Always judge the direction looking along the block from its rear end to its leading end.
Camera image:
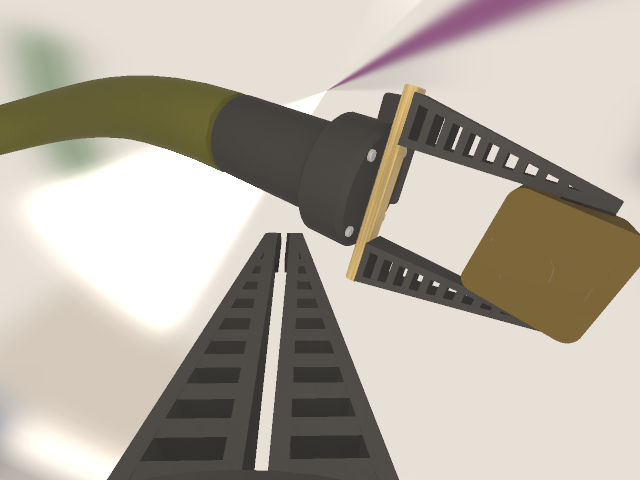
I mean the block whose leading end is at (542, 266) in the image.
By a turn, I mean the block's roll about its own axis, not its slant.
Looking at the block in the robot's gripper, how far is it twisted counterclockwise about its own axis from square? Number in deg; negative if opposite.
5
